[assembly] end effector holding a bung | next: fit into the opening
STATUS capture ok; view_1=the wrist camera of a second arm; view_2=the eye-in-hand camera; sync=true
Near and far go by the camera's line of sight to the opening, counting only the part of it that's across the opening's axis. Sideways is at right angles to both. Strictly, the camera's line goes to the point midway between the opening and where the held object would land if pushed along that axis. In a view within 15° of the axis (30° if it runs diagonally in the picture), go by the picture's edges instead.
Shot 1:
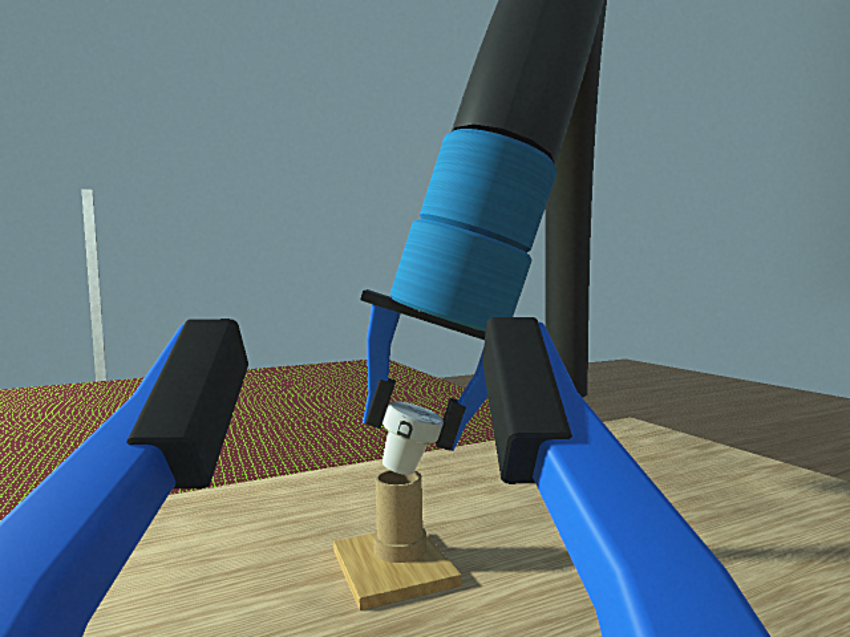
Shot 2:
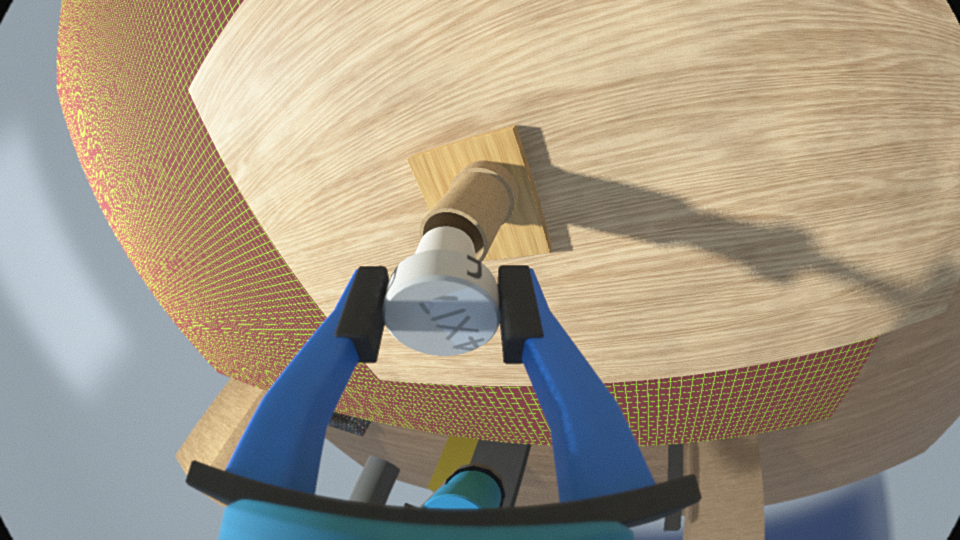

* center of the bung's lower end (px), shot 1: (398, 467)
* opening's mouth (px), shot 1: (398, 476)
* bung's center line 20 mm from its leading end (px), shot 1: (408, 435)
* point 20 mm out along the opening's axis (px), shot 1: (397, 443)
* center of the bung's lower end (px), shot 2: (446, 249)
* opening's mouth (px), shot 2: (452, 240)
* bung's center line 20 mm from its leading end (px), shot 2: (443, 287)
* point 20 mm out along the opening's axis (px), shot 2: (430, 273)
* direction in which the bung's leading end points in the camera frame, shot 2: [-0.03, -0.63, 0.77]
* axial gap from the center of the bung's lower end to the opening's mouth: 0.006 m
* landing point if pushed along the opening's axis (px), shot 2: (452, 240)
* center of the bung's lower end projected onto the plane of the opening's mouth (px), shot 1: (398, 476)

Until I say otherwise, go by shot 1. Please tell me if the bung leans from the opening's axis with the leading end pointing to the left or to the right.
left
